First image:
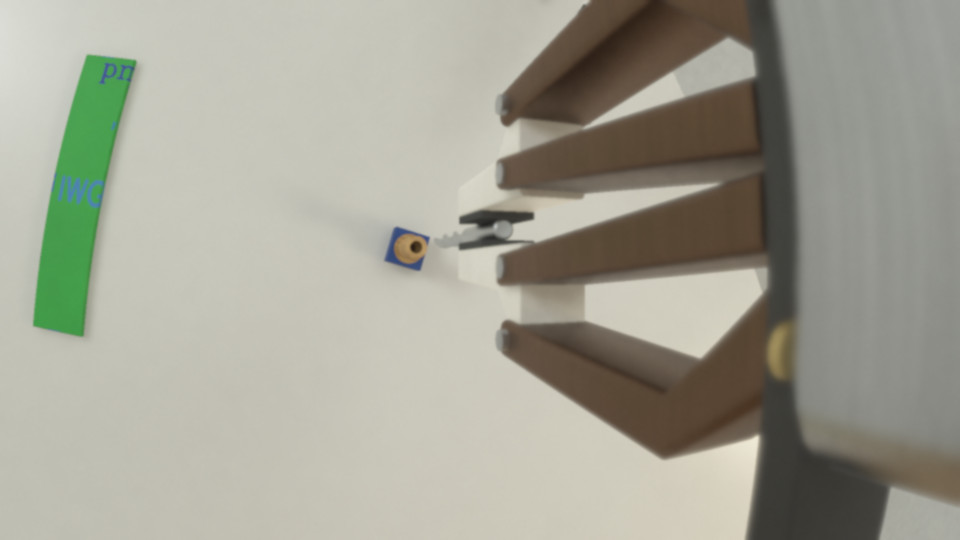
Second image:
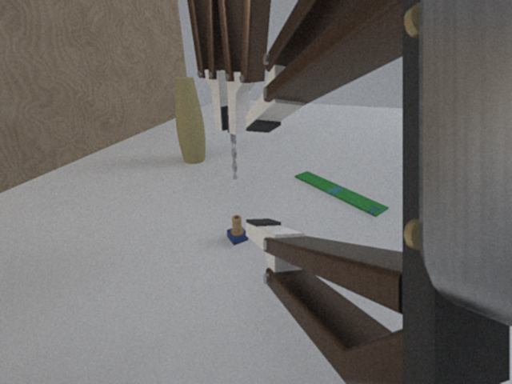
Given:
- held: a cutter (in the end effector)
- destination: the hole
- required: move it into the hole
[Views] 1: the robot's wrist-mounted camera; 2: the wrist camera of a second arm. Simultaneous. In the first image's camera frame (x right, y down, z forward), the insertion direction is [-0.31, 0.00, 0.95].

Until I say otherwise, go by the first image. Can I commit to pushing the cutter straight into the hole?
Yes. It's lined up and straight, so guide it straight in.
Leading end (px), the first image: x=440, y=242
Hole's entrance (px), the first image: x=416, y=247
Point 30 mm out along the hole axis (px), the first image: x=431, y=244
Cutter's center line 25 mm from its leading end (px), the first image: x=458, y=238
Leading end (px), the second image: x=235, y=178
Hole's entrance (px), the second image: x=236, y=217
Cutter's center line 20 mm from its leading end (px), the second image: x=234, y=159
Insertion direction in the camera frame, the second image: [0.00, 0.87, 0.50]
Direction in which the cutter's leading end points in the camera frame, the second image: [0.00, 0.87, 0.50]
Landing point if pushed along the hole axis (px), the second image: x=236, y=217
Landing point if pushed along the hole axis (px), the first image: x=416, y=247
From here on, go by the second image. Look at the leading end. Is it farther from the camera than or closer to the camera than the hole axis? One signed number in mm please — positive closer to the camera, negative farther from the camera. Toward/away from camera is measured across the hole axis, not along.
0
